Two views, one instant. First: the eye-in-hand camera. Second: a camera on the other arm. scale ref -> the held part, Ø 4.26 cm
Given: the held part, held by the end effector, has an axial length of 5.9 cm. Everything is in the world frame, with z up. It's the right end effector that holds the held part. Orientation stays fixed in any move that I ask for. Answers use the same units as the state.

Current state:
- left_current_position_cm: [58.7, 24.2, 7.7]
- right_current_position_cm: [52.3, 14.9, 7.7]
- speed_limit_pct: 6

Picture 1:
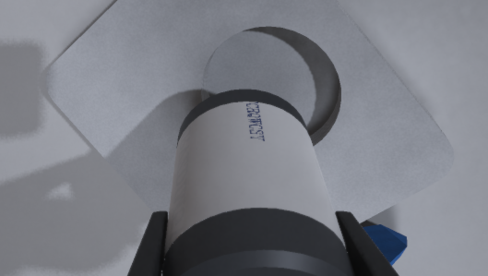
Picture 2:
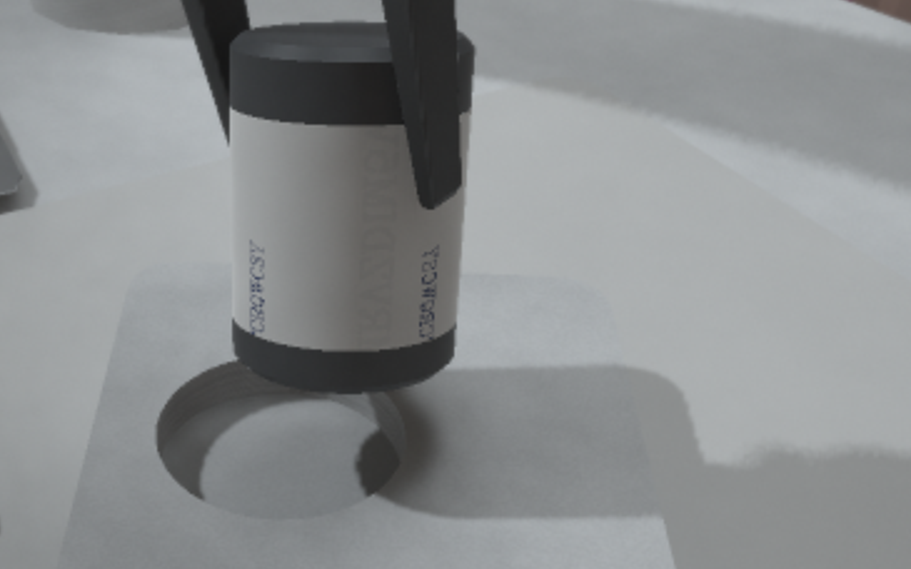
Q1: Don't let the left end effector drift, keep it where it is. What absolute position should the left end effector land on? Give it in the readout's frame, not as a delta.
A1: [58.7, 24.2, 7.7]
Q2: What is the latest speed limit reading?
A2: 6%
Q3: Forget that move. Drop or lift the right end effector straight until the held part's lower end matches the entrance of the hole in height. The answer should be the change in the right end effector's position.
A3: [0.0, 0.0, -1.7]
